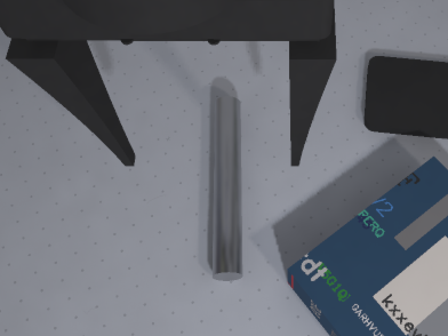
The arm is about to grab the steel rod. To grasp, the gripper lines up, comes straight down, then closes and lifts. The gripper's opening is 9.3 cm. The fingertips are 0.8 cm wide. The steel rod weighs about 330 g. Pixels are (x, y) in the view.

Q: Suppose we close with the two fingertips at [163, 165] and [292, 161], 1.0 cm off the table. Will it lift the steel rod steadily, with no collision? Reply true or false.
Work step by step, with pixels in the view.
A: Way in: clear.
The fingers overlap it by 1.0 cm from their tips.
Width at the pads: 1.9 cm
Once gripped, the pads press on it about 5° from head-on.
Weight: about 330 g
Center of mass: [227, 183], 1.5 cm horizontally from the middle of where it's gripped
The pads can hold that.
Answer: true
